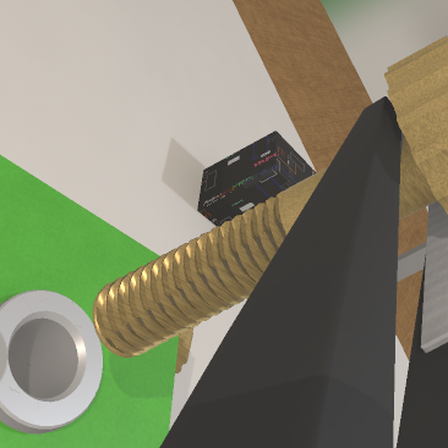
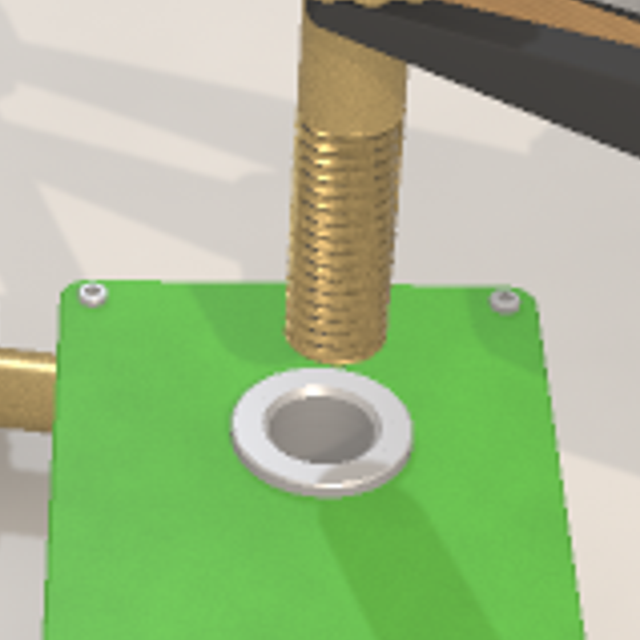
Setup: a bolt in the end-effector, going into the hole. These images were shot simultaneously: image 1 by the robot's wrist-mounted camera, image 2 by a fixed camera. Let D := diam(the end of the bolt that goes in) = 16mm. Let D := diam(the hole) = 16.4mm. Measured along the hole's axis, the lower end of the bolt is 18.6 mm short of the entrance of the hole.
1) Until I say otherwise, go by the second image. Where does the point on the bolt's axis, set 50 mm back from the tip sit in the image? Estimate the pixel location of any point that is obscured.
[353, 65]
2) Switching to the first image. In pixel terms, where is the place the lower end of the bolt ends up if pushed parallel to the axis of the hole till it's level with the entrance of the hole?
[47, 359]
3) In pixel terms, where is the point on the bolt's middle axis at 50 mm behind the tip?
[333, 209]
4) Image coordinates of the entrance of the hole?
[49, 354]
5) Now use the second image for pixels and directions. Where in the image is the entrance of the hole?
[322, 424]
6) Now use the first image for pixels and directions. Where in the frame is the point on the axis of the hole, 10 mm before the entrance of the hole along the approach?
[89, 333]
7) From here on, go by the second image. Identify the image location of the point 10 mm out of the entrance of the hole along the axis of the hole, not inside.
[325, 376]
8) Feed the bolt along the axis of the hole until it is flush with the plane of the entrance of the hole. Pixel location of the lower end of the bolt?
[329, 425]
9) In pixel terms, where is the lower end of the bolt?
[335, 334]
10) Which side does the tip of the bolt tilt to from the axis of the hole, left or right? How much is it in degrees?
0 deg
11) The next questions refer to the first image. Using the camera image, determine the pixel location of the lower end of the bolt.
[121, 320]
